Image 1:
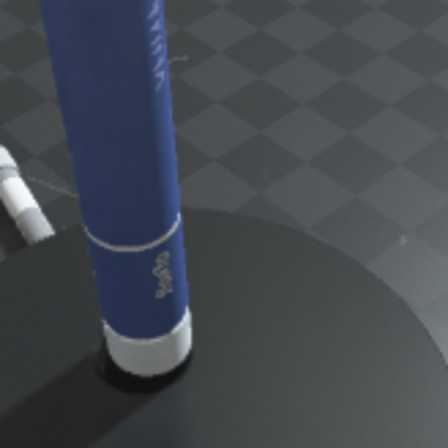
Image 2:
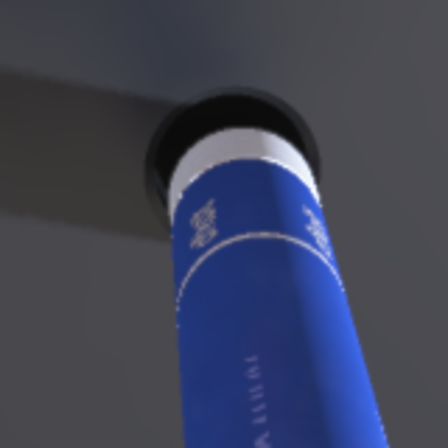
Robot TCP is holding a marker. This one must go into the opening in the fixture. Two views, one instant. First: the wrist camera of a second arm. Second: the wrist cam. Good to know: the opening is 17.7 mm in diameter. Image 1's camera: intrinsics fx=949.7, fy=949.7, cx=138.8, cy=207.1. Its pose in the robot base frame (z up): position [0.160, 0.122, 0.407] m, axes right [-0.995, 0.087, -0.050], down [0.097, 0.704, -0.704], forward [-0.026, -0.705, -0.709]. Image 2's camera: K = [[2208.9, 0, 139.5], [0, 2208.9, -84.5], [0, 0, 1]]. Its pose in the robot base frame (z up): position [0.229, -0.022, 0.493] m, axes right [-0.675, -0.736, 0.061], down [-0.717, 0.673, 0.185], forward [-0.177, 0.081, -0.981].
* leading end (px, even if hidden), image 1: (149,342)
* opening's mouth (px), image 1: (141,351)
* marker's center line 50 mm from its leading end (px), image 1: (123,159)
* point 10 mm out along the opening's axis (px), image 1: (139,320)
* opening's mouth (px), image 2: (232,172)
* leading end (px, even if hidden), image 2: (241,196)
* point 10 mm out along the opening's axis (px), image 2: (241,199)
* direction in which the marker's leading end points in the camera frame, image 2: [-0.01, -0.18, 0.98]
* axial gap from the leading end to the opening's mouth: 4 mm
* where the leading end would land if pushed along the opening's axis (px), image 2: (238,186)
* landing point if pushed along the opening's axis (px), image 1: (150,353)
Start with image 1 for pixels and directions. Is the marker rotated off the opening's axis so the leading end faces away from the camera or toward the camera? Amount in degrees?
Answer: away, 2°
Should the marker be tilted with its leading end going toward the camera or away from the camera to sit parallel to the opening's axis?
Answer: toward
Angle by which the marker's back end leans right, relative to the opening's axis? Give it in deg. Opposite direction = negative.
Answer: -2
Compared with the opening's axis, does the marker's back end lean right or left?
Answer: left
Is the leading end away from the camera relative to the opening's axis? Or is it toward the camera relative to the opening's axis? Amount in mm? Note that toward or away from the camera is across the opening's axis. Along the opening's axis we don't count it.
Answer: toward, 1 mm
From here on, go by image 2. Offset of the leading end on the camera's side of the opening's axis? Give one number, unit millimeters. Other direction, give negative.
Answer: -2
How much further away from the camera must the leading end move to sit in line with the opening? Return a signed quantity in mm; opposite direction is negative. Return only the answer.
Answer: -2
